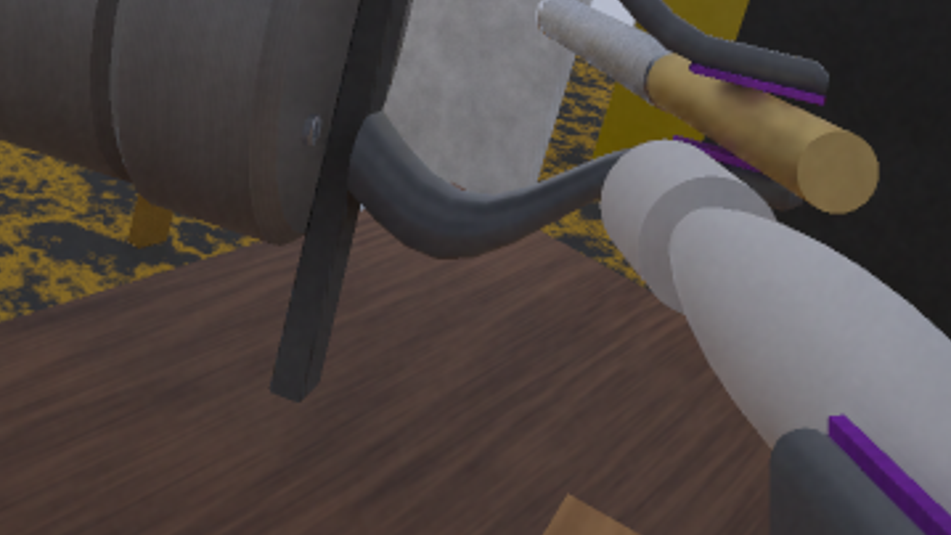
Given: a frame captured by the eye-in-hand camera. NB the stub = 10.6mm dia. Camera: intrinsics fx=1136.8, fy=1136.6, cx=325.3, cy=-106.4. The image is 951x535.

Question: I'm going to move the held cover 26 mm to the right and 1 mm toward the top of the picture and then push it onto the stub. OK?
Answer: Yes. It's already straight, so go ahead.
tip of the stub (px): (838, 172)
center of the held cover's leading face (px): (663, 202)
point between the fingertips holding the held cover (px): (936, 479)
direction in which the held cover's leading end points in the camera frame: [-0.03, -0.05, 1.00]
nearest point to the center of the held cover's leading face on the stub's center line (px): (873, 192)
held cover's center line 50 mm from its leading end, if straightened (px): (879, 397)
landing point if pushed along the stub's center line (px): (640, 181)
